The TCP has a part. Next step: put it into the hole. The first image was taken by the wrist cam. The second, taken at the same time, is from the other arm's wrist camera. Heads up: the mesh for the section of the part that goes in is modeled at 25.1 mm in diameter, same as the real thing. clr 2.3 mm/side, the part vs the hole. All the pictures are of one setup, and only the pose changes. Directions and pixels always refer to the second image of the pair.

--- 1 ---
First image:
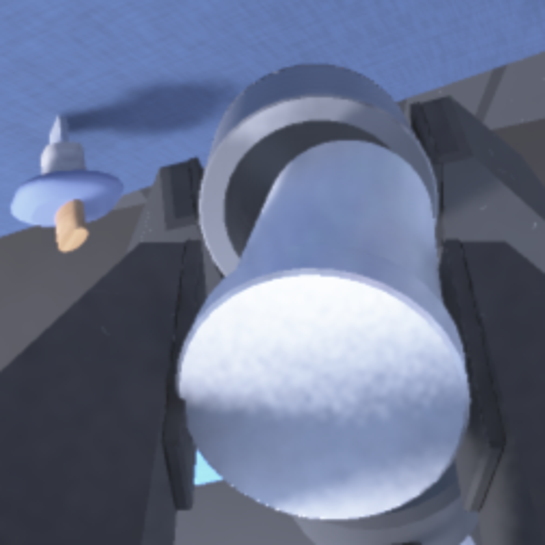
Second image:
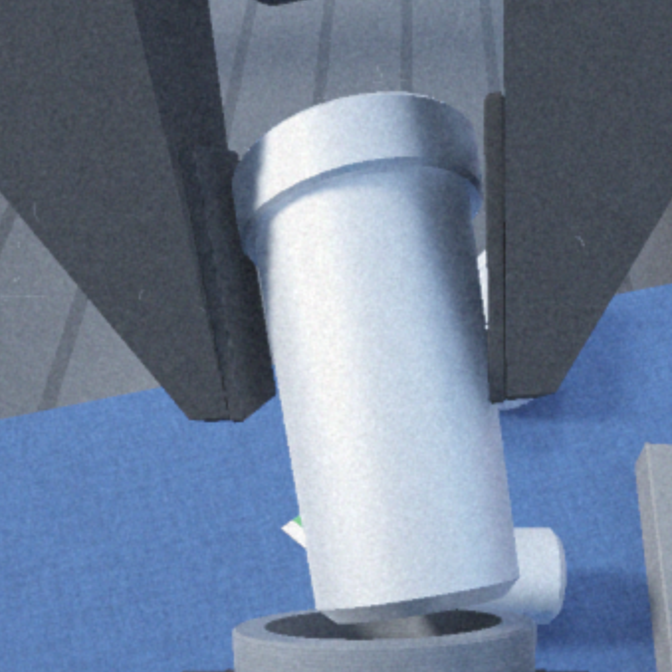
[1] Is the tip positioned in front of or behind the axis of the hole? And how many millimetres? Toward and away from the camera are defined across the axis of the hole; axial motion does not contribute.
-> 1 mm in front
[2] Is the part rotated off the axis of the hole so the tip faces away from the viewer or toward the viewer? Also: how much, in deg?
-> 2° toward
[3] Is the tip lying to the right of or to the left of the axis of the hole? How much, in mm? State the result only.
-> 5 mm right

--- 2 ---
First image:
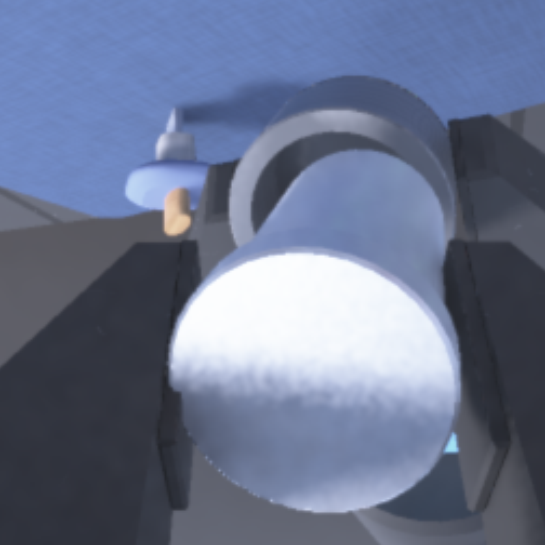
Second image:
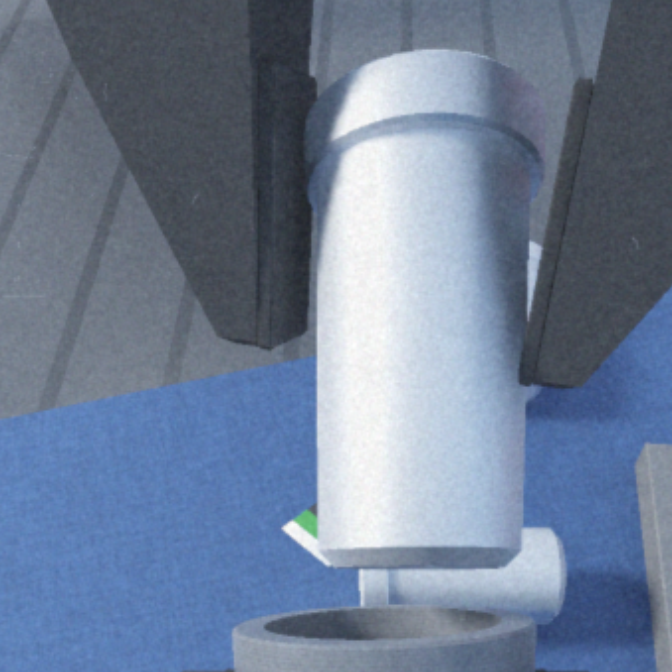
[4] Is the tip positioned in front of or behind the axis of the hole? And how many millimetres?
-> 1 mm behind
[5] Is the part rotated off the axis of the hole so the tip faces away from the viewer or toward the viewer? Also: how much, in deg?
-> 5° toward
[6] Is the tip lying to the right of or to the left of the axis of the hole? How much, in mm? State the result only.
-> 5 mm right

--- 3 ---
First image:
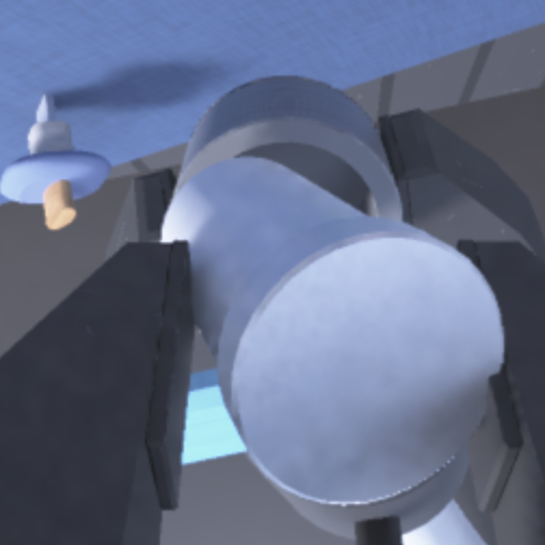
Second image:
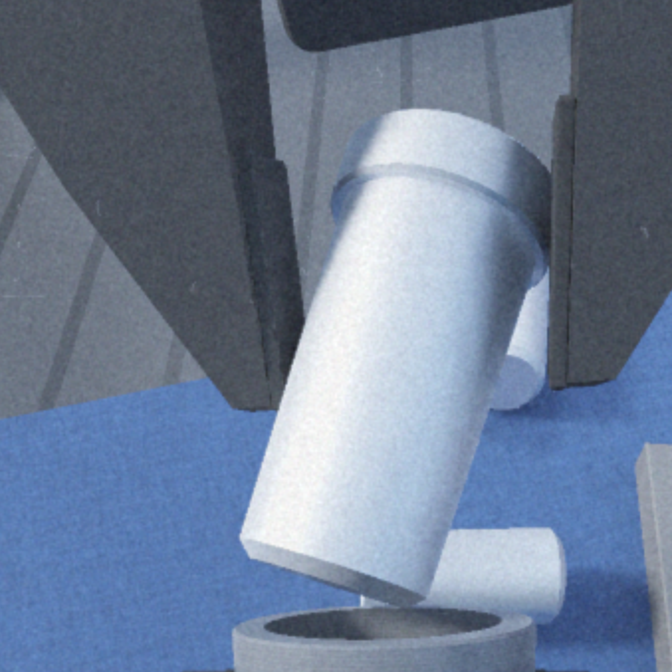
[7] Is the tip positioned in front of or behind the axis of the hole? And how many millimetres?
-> 3 mm behind
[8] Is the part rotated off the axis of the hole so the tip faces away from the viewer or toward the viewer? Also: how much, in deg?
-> 7° toward
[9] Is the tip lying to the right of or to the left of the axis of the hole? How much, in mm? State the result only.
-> 7 mm left

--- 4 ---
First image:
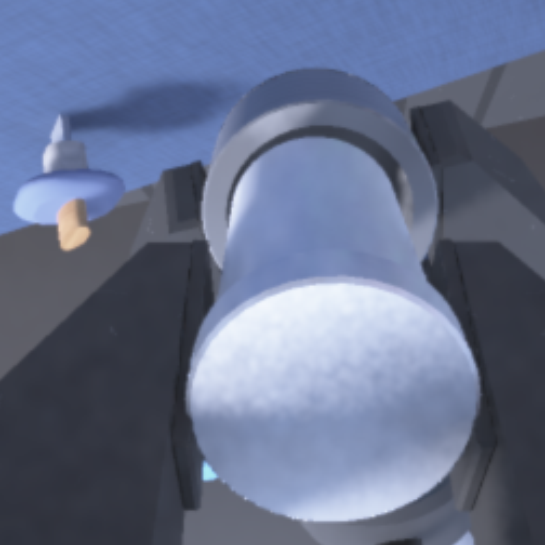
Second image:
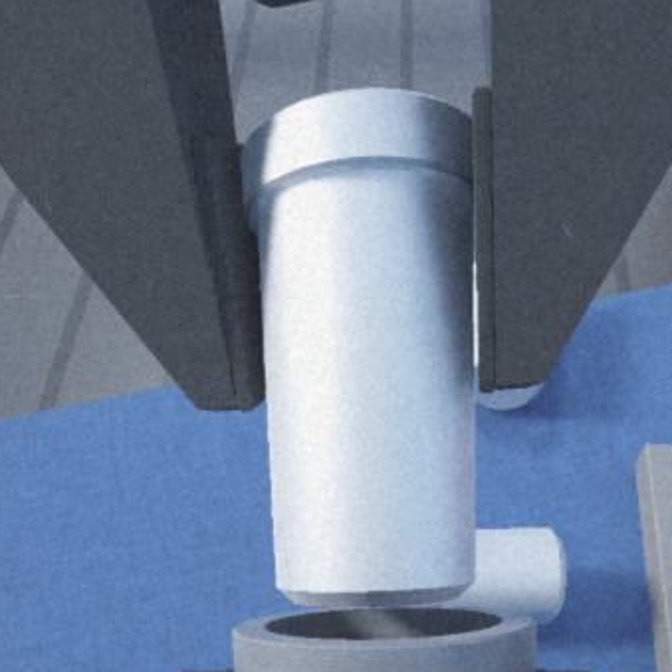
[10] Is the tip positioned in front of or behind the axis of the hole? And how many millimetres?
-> 2 mm behind
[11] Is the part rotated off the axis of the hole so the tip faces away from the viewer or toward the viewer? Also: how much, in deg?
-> 0°
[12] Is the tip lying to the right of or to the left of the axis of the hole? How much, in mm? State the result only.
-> 1 mm left

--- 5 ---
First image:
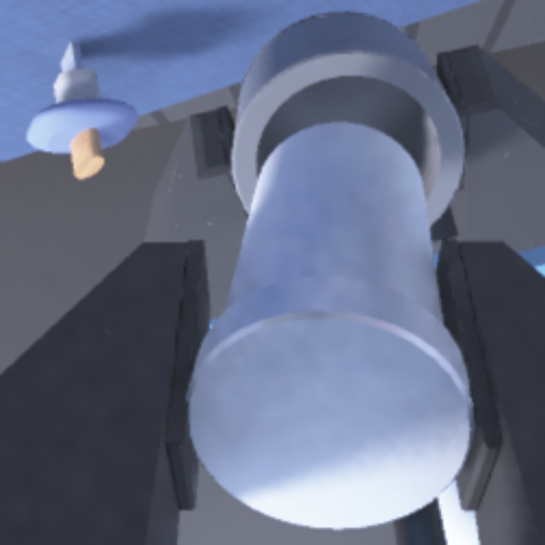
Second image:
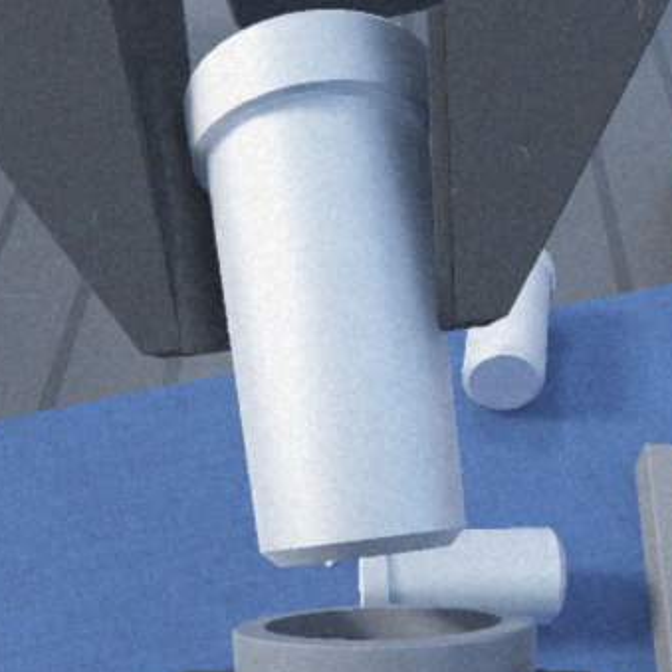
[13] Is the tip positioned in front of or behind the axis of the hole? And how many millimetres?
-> 1 mm in front
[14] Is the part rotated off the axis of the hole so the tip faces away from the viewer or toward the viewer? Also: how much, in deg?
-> 1° toward
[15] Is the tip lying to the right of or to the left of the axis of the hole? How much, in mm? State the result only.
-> 2 mm left
